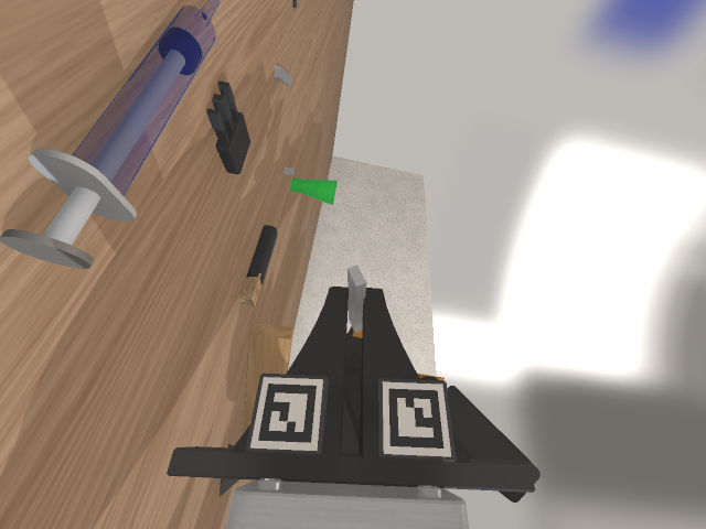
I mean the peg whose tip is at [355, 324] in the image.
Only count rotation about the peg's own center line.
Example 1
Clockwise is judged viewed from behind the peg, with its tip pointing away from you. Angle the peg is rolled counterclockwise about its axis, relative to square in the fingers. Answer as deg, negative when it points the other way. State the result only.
25
